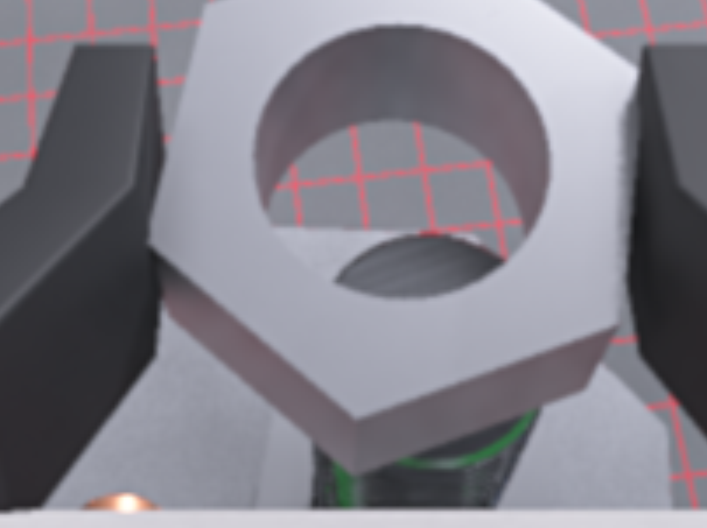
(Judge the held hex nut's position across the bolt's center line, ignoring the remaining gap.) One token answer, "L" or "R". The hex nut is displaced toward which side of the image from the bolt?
L

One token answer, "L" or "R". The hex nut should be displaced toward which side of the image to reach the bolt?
R

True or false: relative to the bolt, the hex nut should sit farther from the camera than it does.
False
